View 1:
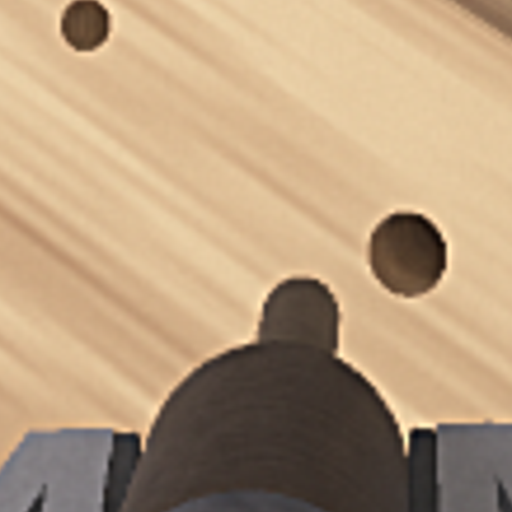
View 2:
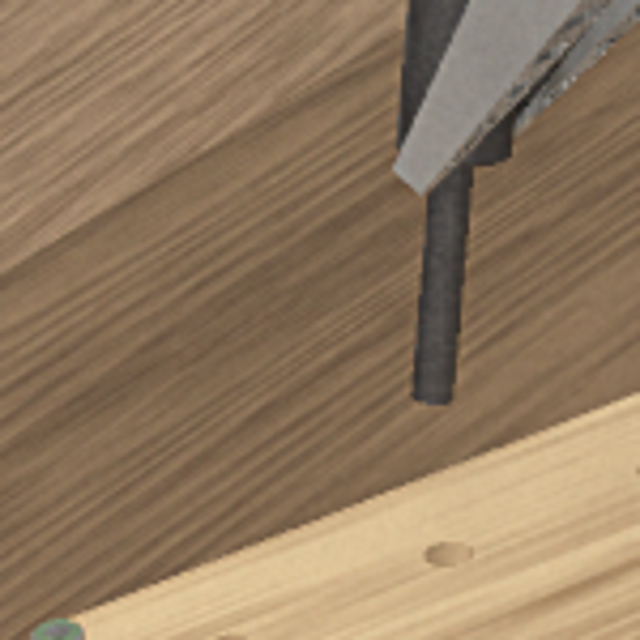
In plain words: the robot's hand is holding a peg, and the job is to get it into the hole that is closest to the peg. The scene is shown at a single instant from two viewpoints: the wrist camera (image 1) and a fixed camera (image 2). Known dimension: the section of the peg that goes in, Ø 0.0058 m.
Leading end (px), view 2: (432, 398)
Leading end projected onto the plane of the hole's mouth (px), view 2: (441, 563)
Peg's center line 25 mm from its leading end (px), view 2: (447, 215)
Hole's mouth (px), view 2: (448, 554)
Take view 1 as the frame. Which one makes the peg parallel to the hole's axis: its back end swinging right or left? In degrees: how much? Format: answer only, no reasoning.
13 degrees left
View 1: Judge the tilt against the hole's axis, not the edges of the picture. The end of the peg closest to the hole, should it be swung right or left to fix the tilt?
It should be swung right.
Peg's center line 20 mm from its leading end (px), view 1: (287, 404)
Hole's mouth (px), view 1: (407, 253)
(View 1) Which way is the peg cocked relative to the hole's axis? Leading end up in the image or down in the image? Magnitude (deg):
3 degrees up
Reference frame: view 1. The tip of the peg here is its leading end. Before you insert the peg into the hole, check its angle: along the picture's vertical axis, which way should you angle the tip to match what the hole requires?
Down
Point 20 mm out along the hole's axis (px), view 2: (441, 423)
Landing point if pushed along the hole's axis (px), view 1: (378, 253)
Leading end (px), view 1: (300, 317)
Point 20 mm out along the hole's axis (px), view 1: (350, 303)
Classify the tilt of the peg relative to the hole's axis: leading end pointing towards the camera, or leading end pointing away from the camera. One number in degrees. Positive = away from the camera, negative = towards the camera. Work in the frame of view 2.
-11
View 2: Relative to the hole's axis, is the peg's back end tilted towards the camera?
No
